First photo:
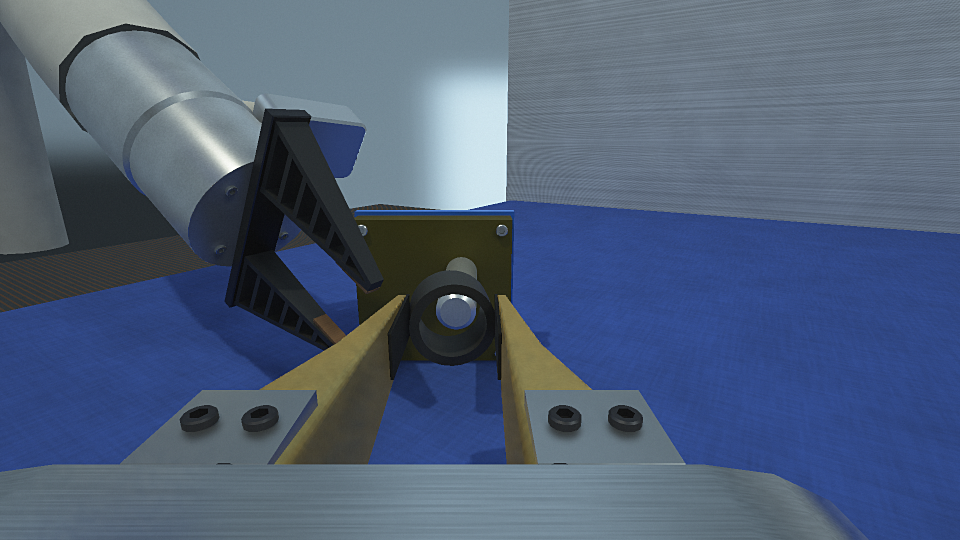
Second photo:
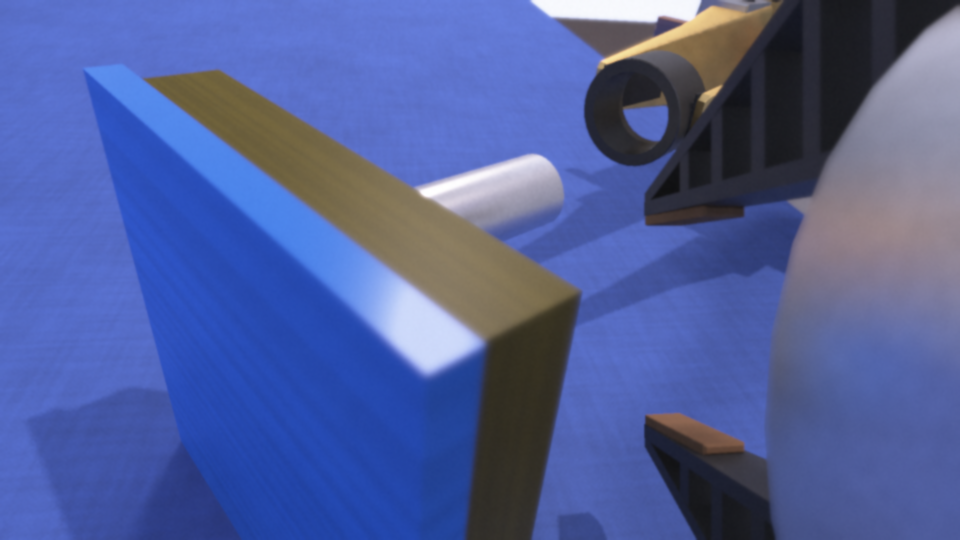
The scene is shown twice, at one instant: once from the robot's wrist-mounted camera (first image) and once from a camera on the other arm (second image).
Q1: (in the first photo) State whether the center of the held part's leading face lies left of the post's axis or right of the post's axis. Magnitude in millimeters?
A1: left, 2.4 mm

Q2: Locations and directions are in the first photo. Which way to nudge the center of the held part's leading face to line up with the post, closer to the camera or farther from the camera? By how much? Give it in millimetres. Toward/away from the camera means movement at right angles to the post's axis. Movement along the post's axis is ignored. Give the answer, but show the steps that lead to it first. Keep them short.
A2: The first photo: leading end at [449, 307], post at [455, 312]
The second photo: leading end at [629, 114], post at [542, 187]
Let g be the gap along the axis, d the offset away from the first photo's camera, and s the offset to the right in the first photo
s ≈ -2.4 mm
In the first photo it looks -1.2 mm out along the axis: 0.37 g + 0.93 d + 0.02 s = -1.2
In the second photo it looks 26.2 mm out along the axis: 0.71 g - 0.31 d - 0.63 s = 26.2
Solving: g = 29.2 mm, d = -12.8 mm
=> farther, 12.8 mm

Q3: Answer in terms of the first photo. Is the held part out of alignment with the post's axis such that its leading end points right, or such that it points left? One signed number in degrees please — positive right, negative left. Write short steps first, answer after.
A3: Leading end at [449, 307]
10 mm back along its center line: [452, 319]
If it were straight, that would be at [447, 319]
The difference has a component of 4.3 px right
At about 3.16 px/mm, that's 4.3 / 3.16 = 1.4 mm
Its back end leans asin(1.4 / 10) = 8° that way, so its leading end points left
=> -8
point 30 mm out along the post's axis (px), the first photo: [451, 344]
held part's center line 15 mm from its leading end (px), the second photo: [656, 103]
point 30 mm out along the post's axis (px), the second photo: [620, 161]
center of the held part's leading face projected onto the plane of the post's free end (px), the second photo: [551, 135]
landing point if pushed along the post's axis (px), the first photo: [454, 282]
